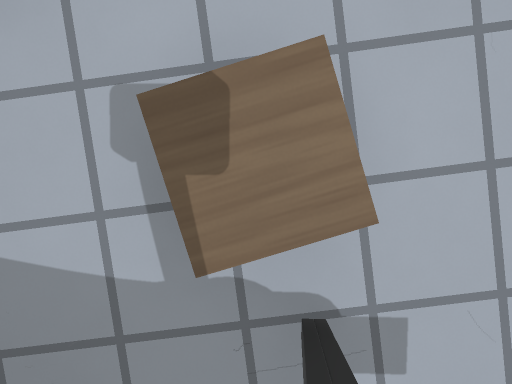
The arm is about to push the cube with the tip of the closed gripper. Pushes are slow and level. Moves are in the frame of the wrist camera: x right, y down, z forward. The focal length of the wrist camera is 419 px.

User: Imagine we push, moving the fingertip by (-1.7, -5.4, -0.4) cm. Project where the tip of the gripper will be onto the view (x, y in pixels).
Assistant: (269, 182)

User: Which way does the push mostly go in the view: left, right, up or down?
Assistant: up

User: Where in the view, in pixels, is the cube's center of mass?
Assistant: (259, 159)

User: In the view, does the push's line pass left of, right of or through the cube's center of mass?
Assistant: Through it

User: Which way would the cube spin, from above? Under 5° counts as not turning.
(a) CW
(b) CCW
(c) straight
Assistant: c
